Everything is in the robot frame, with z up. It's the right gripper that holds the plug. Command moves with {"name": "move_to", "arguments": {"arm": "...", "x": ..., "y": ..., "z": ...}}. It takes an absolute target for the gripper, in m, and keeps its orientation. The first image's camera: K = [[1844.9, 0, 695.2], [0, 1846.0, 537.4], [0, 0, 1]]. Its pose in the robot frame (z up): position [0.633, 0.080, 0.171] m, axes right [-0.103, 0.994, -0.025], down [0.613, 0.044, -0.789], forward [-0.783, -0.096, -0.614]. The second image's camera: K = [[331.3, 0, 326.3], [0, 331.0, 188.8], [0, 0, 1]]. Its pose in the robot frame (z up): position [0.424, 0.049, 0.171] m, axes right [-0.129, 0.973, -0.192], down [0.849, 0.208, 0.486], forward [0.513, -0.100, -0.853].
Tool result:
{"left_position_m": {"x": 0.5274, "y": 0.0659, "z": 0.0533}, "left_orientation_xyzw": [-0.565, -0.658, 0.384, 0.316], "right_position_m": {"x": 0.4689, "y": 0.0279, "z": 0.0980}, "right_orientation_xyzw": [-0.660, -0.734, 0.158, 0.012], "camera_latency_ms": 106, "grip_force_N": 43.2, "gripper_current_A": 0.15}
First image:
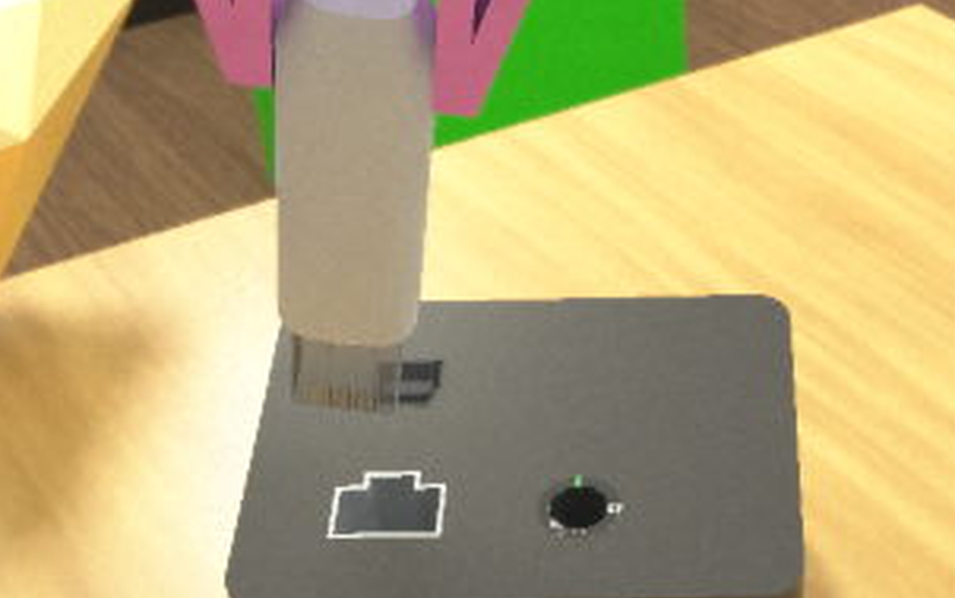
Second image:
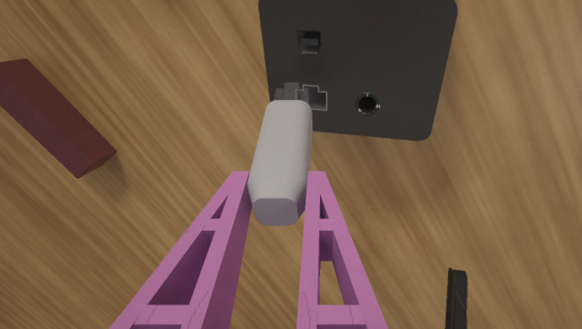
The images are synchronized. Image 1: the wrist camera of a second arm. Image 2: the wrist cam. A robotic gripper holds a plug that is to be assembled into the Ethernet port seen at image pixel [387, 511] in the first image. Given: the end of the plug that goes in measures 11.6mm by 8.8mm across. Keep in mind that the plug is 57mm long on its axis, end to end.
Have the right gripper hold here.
{"name": "move_to", "arguments": {"arm": "right", "x": 0.4689, "y": 0.0279, "z": 0.0980}}
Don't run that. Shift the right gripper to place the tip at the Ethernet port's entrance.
{"name": "move_to", "arguments": {"arm": "right", "x": 0.4733, "y": 0.0319, "z": 0.0838}}
